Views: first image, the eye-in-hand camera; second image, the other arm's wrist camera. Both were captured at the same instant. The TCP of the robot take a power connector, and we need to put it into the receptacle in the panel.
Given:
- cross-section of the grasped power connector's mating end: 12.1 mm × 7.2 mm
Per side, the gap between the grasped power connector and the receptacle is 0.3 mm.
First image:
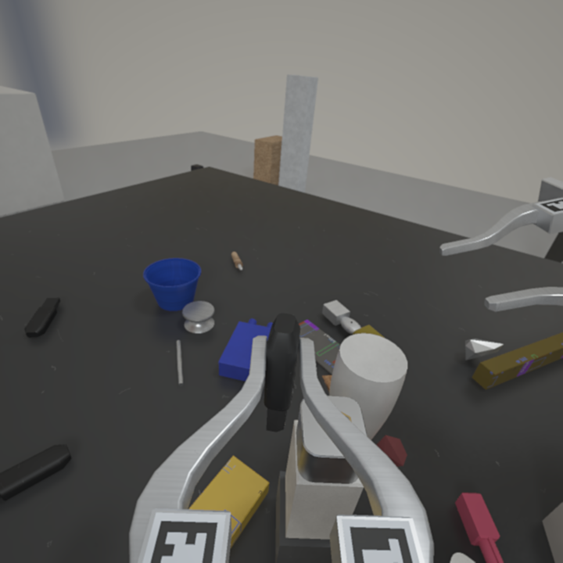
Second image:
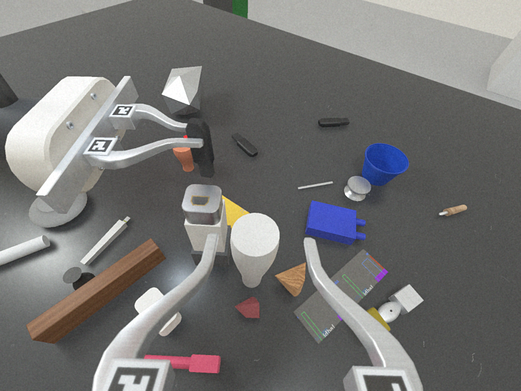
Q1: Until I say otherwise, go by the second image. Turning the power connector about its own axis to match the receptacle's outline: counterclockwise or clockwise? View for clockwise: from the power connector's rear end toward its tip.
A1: Counterclockwise
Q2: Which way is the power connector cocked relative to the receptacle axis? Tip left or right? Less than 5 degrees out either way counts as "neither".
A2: neither
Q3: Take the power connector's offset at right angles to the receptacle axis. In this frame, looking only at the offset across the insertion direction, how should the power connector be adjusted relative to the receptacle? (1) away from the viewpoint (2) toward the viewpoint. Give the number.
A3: 2
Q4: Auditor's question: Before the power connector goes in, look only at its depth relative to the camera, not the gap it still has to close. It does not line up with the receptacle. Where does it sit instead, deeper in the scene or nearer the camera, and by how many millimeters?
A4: Deeper in the scene, 26 mm
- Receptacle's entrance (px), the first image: x=341, y=426
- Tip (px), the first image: x=277, y=419
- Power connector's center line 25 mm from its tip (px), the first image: x=280, y=381
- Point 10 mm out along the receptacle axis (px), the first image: x=345, y=411
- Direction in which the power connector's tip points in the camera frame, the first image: [-0.06, 0.82, 0.56]
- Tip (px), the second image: x=207, y=174
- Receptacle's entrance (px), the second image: x=199, y=200
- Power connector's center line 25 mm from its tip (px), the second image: x=202, y=153
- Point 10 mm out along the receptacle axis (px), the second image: x=197, y=193
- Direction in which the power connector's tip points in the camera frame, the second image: [-0.03, 0.61, 0.79]
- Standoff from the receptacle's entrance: 0.1 cm
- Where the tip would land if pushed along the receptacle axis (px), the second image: x=207, y=174
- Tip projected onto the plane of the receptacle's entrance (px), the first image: x=277, y=420
